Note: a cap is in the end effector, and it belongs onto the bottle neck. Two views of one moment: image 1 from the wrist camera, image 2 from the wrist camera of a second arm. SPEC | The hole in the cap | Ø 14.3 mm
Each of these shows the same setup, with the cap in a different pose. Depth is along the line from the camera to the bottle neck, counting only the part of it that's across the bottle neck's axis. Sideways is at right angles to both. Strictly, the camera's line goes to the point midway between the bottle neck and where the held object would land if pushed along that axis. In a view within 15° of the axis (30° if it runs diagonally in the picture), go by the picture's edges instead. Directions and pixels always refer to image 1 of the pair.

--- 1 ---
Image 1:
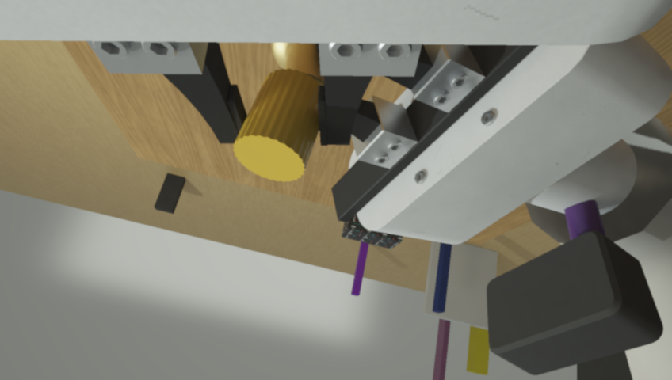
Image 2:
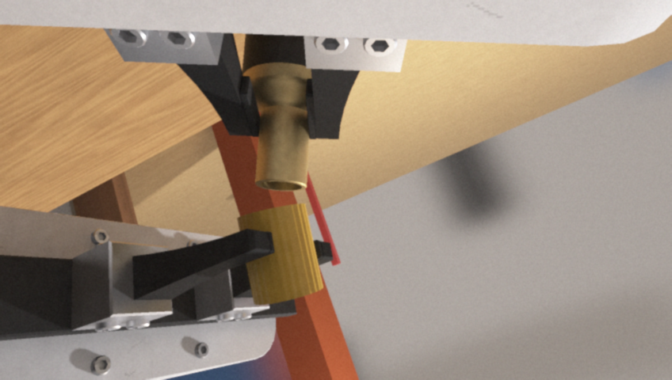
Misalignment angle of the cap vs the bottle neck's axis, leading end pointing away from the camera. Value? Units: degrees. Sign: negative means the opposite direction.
-11
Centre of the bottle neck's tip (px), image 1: (304, 93)
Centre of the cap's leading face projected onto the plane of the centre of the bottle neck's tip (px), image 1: (297, 81)
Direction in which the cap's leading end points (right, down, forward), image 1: [0.24, -0.82, 0.51]

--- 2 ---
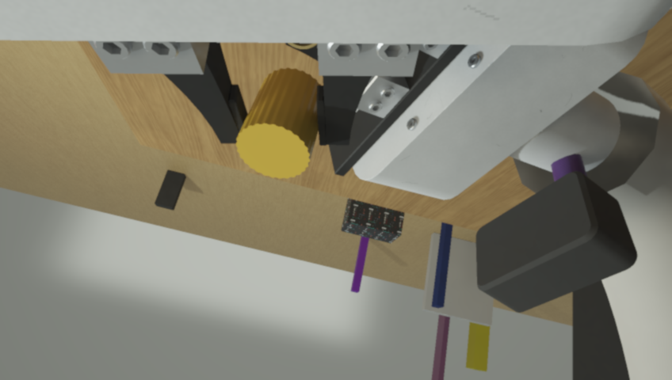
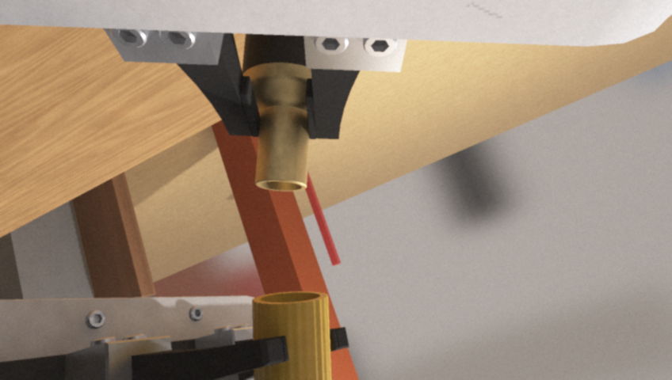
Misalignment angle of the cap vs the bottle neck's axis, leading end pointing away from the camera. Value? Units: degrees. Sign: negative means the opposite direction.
-2
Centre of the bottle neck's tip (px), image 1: (302, 30)
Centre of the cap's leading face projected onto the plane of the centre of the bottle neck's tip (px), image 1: (300, 44)
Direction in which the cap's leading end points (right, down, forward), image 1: [0.16, -0.74, 0.65]

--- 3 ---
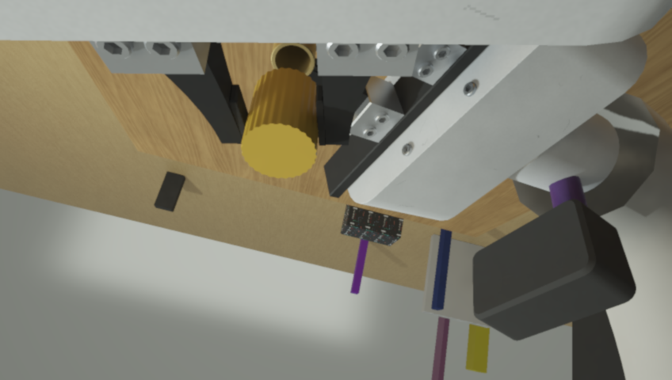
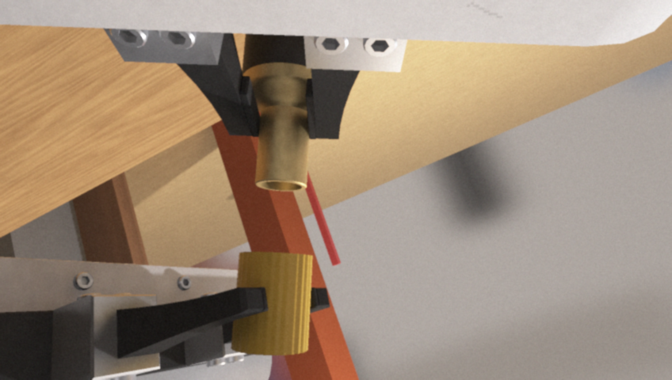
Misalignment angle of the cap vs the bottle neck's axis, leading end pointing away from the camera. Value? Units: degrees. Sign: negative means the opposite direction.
0
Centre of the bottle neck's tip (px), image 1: (292, 61)
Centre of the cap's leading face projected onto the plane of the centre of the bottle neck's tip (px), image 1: (292, 61)
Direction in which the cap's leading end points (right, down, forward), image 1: [0.02, -0.75, 0.66]

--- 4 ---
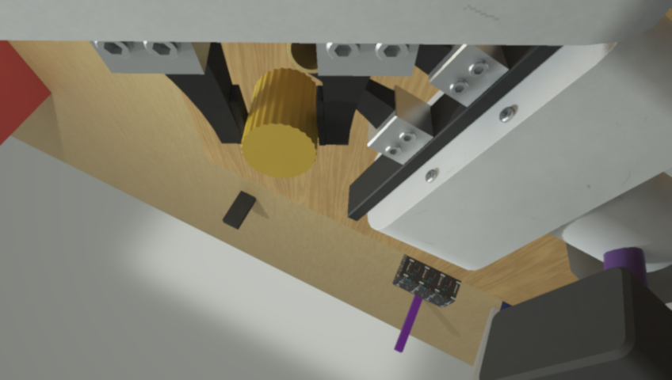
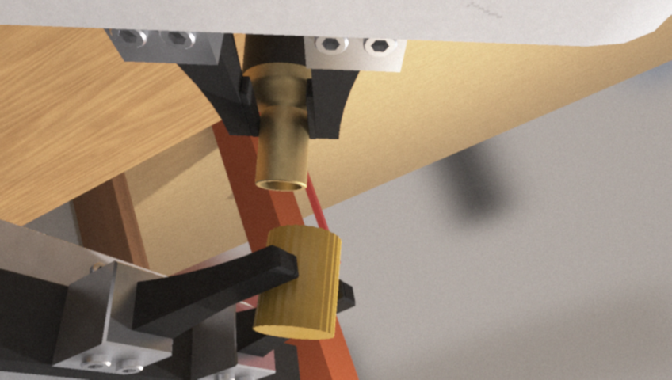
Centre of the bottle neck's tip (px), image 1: (308, 52)
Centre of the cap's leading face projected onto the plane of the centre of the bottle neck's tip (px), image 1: (303, 74)
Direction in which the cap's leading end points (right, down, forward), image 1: [0.02, -0.75, 0.66]

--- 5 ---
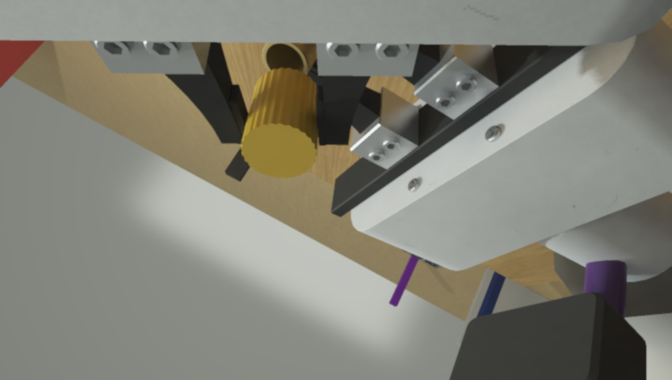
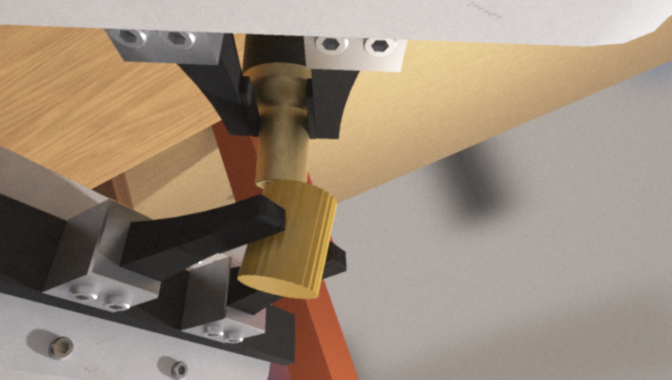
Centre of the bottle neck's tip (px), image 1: (284, 62)
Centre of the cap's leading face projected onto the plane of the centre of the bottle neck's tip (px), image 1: (292, 88)
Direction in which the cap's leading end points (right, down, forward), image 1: [0.02, -0.75, 0.66]
